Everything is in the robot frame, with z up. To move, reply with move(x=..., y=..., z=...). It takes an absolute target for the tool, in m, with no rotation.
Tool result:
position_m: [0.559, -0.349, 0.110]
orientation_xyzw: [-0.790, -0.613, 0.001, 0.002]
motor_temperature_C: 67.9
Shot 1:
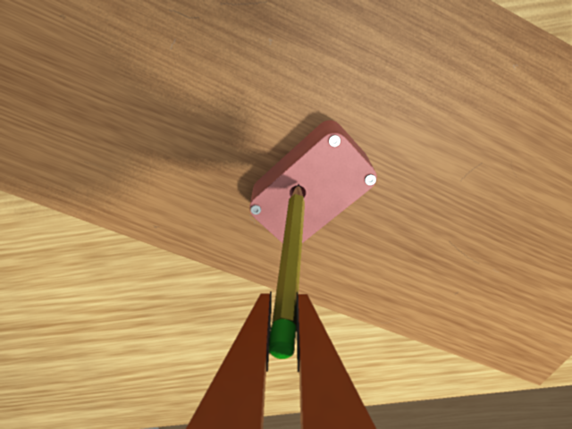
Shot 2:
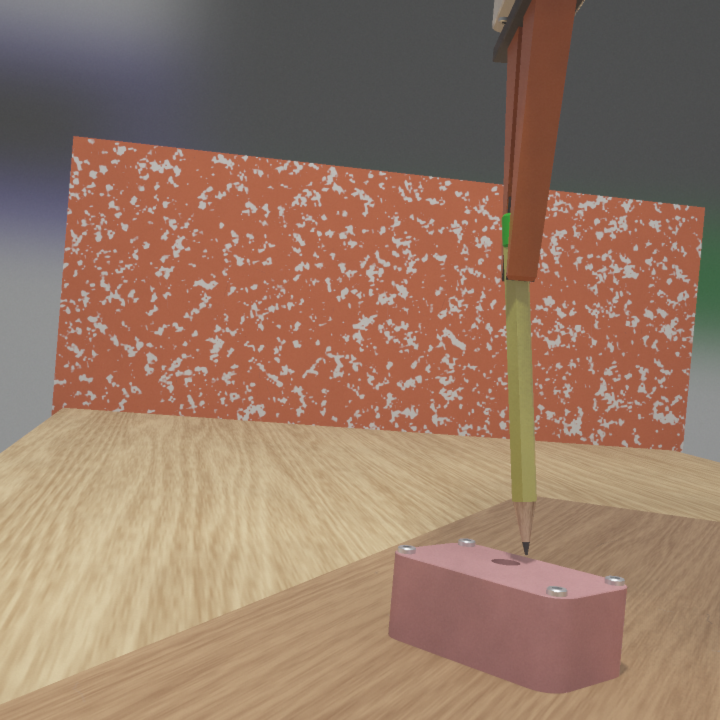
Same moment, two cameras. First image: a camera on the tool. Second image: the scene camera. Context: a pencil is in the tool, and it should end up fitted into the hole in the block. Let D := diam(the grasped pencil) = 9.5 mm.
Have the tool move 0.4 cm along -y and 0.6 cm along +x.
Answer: move(x=0.565, y=-0.353, z=0.110)
